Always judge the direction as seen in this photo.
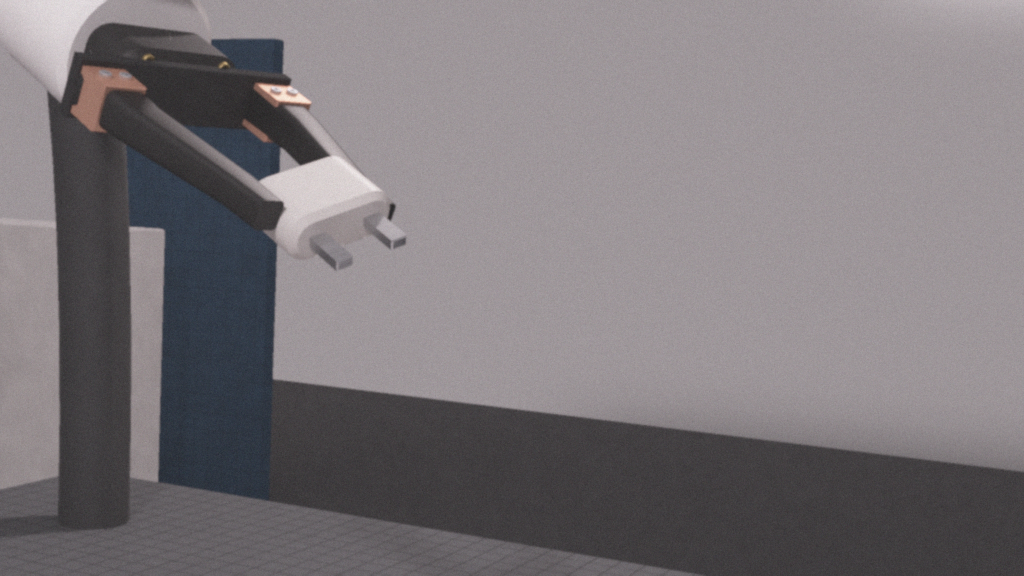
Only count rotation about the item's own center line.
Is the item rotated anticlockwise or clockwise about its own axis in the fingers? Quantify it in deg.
21.1° anticlockwise

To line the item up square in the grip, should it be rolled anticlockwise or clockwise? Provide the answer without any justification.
clockwise
